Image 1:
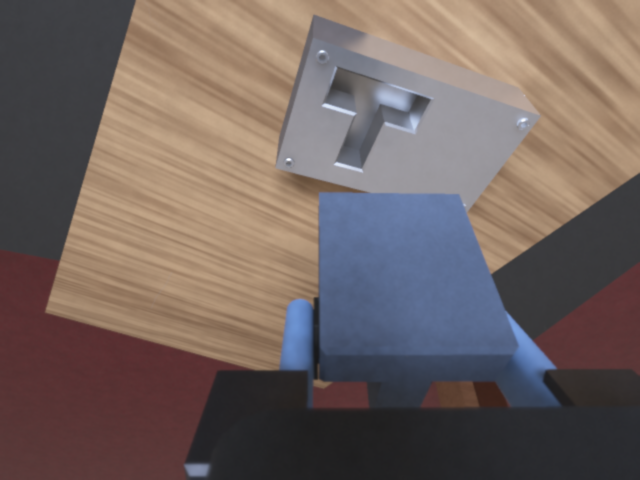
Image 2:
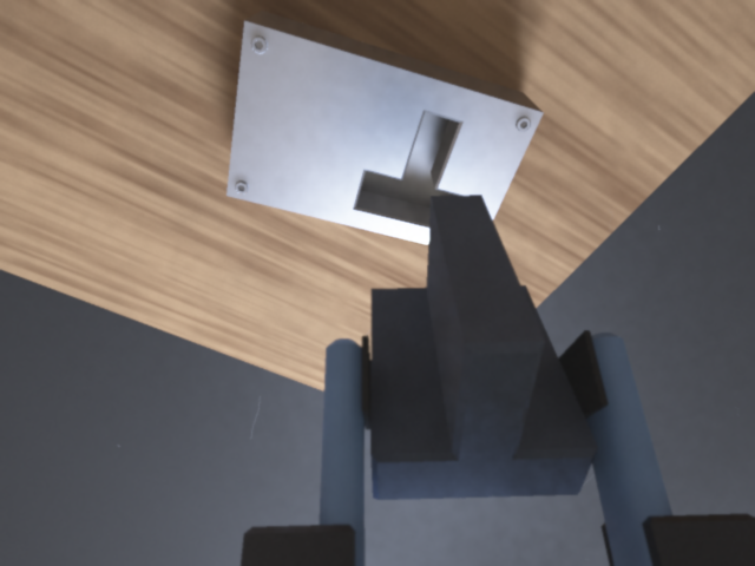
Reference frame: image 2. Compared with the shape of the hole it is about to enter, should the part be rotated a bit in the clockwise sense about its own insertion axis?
Yes
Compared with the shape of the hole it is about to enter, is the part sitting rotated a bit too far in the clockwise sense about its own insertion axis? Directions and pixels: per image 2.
No
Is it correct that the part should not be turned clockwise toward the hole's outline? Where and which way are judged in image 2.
No
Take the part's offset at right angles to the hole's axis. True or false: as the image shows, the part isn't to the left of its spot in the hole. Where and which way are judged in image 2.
True
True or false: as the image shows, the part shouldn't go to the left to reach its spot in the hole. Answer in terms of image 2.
False
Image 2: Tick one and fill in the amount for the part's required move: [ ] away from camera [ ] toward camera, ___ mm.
Away from camera, 2.0 mm
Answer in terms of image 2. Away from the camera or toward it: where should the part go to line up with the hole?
Away from it
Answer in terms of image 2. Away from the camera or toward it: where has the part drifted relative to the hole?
Toward it
